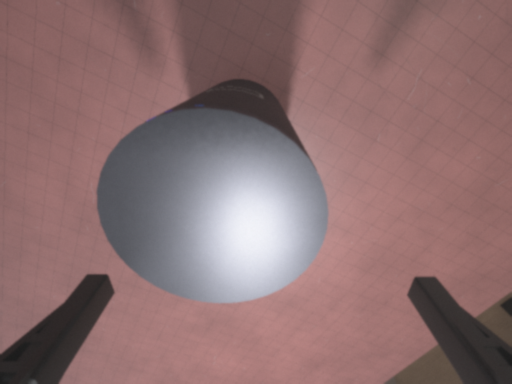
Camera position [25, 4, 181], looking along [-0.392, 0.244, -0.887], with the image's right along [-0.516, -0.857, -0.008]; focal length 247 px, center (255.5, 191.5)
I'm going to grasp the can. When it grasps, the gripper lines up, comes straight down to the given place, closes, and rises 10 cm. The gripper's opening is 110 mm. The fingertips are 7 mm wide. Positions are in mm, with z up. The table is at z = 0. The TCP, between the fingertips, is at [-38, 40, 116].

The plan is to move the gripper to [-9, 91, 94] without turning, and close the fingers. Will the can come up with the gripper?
No.
